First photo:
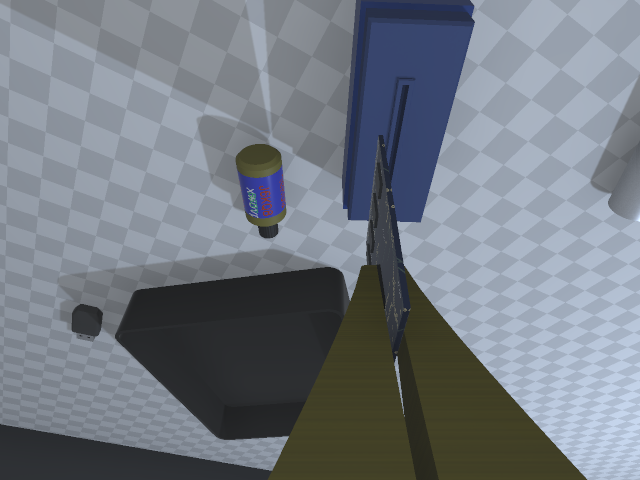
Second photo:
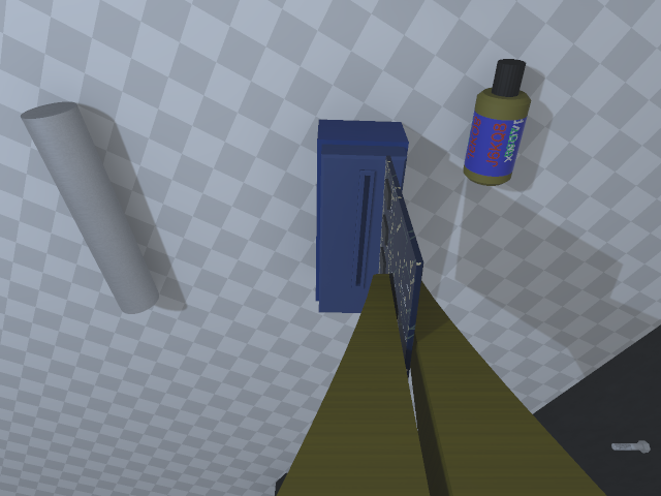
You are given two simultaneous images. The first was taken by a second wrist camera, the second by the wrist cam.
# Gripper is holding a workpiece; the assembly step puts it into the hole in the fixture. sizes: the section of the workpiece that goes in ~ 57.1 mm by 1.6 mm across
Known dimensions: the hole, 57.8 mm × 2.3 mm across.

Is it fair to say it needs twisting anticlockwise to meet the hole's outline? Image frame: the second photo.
No

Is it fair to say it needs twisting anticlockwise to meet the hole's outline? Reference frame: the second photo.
No

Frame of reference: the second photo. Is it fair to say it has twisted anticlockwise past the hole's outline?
Yes

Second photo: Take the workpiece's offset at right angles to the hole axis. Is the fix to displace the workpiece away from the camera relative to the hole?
Yes

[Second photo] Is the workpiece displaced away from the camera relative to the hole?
No

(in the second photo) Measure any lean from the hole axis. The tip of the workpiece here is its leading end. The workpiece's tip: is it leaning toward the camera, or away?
away

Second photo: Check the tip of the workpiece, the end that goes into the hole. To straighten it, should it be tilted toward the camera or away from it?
Toward the camera

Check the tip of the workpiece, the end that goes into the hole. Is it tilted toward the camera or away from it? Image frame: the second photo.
Away from it

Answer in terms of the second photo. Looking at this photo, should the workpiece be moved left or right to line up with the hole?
It should be moved left.

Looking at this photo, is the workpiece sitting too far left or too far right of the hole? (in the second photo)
It's sitting too far right.
